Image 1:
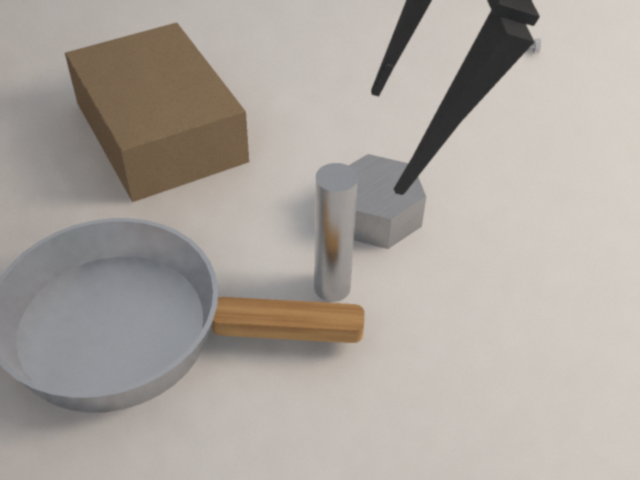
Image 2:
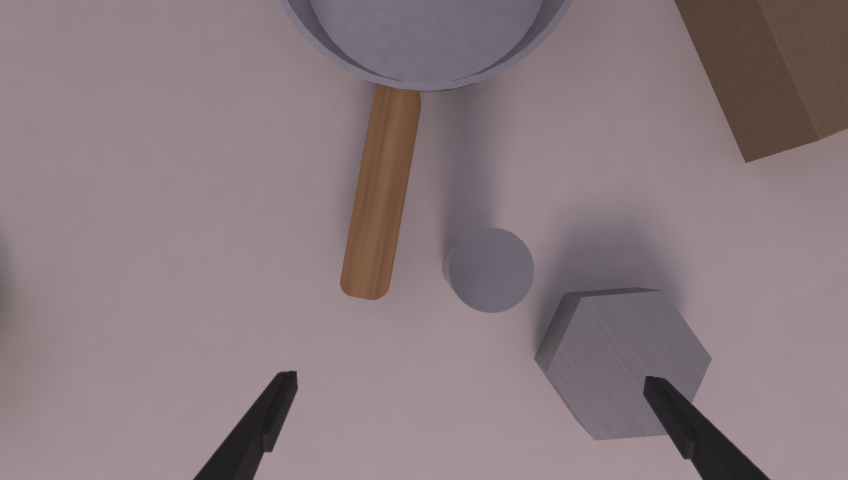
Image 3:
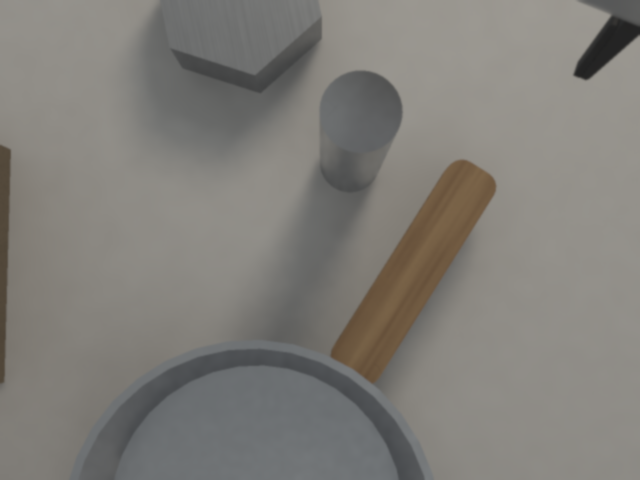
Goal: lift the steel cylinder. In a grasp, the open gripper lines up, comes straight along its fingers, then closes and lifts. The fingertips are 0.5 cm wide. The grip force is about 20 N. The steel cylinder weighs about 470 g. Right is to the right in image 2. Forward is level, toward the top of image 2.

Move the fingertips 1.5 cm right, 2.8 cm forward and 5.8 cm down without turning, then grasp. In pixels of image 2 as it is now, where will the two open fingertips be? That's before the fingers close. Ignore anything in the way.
(381, 265) and (622, 268)

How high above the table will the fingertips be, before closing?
8.6 cm

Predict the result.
It's held firmly, and lifts cleanly.
